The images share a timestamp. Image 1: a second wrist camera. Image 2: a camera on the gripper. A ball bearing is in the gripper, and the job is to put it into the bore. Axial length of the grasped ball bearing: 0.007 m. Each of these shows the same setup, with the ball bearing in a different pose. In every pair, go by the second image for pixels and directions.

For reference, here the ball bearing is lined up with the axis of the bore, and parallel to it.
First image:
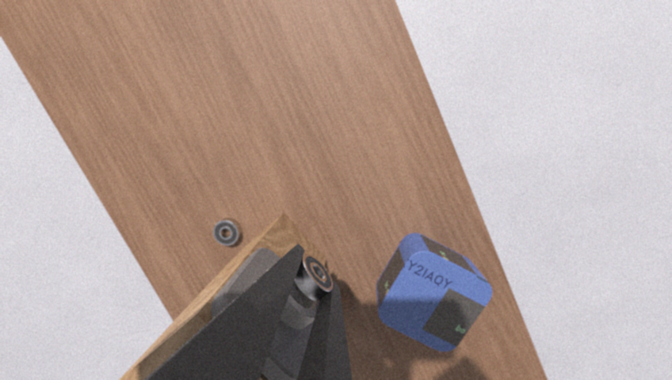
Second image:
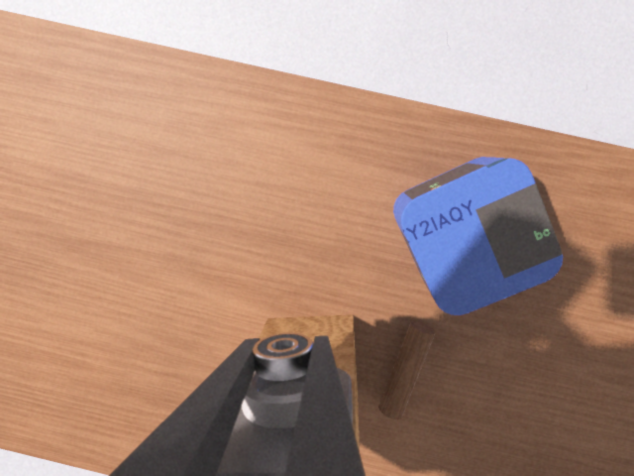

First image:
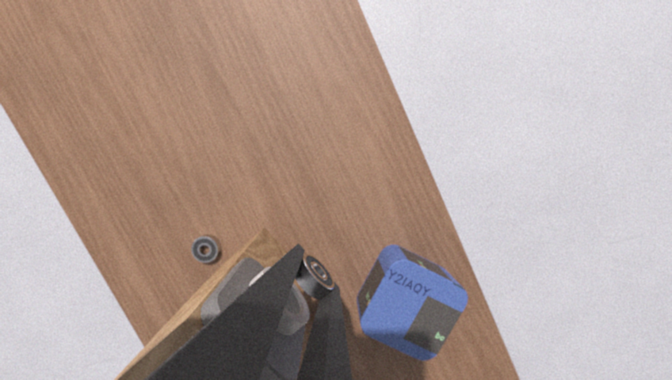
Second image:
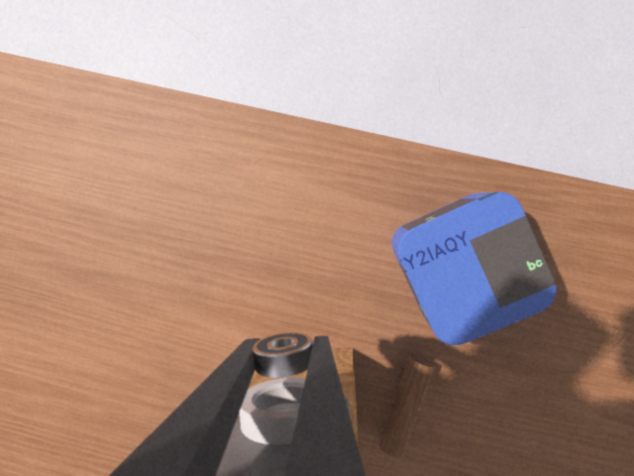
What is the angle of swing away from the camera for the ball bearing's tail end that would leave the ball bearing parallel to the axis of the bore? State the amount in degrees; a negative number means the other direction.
3
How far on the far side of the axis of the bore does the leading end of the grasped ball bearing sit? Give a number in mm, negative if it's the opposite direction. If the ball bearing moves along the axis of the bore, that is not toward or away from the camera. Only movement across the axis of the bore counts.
-2.3
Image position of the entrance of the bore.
[284, 395]
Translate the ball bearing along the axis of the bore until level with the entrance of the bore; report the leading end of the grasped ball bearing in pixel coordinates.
[287, 398]

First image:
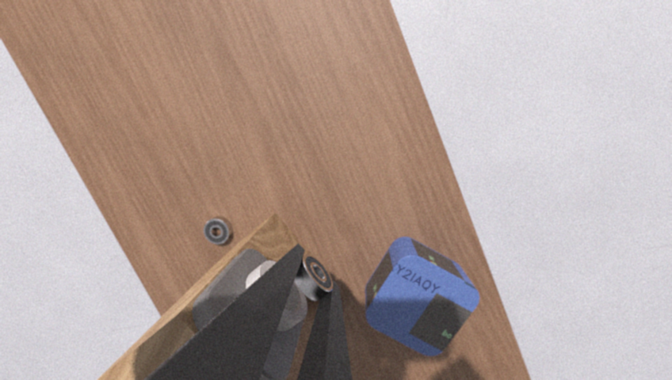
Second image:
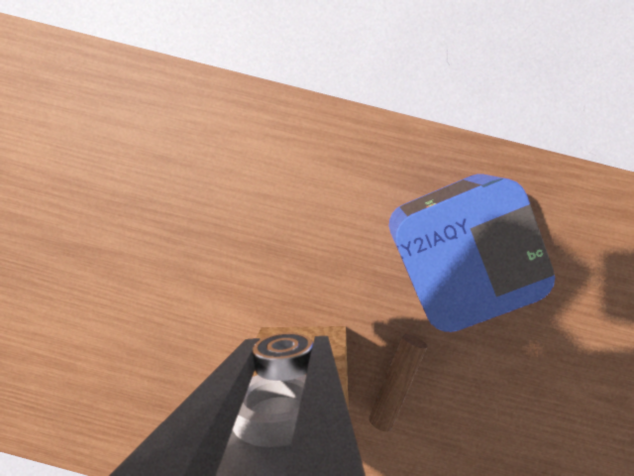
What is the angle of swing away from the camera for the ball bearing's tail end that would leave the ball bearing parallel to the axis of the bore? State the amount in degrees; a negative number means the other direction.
0
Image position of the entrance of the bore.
[276, 394]
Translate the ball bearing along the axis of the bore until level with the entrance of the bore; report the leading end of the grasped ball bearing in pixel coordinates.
[286, 393]

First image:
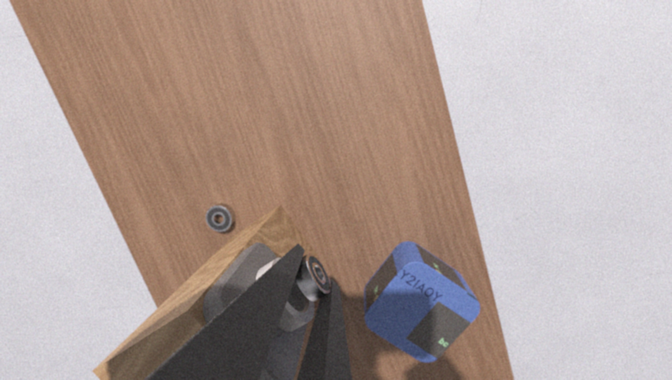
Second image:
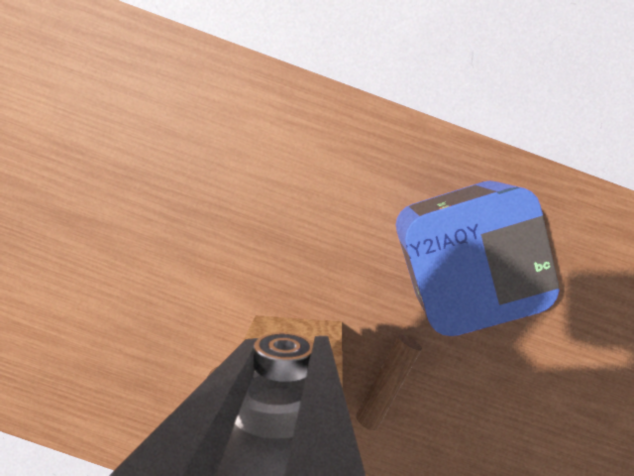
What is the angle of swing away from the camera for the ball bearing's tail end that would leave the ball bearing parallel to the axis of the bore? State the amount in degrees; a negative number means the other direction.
0
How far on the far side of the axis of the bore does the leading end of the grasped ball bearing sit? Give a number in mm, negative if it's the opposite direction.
3.3
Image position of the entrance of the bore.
[278, 384]
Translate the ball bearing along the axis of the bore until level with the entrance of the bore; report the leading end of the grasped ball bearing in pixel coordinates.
[282, 379]
